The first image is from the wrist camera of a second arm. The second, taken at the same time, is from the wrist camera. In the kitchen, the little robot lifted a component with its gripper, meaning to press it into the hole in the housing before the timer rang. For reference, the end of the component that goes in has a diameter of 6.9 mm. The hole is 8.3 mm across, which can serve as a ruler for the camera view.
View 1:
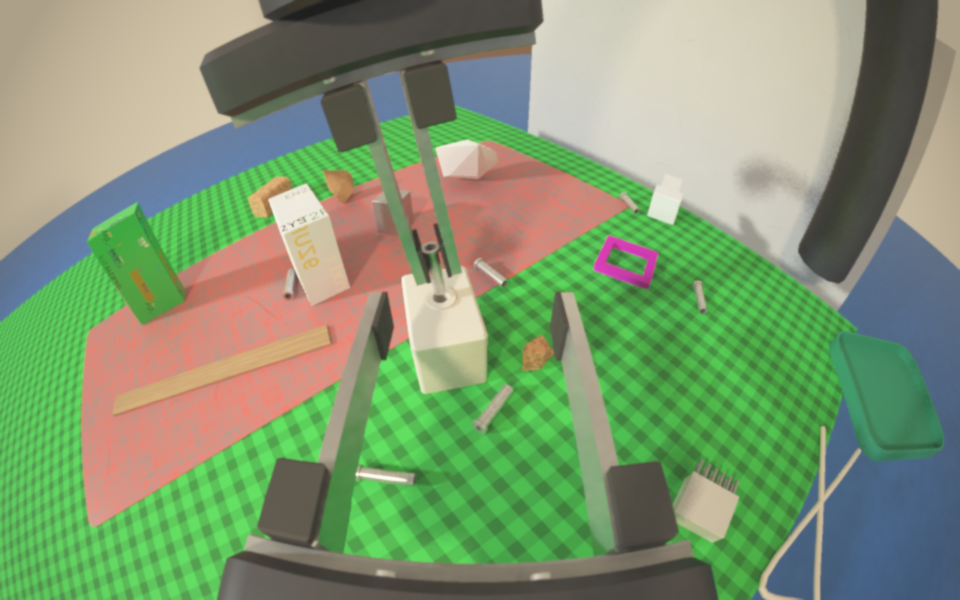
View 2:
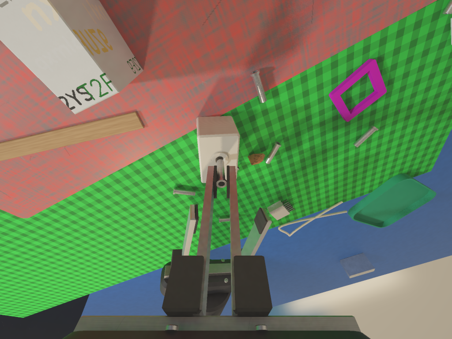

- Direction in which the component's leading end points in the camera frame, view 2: [-0.06, -0.63, 0.77]
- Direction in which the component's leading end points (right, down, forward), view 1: [0.08, 0.69, 0.72]
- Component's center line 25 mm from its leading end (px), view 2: [221, 179]
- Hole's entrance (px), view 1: [440, 297]
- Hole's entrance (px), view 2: [219, 160]
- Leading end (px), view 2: [220, 162]
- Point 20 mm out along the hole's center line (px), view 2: [222, 173]
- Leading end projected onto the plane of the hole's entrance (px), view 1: [440, 296]
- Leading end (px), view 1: [439, 290]
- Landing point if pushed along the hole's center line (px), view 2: [219, 159]
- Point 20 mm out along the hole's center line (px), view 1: [437, 269]
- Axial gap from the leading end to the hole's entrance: 4.4 mm
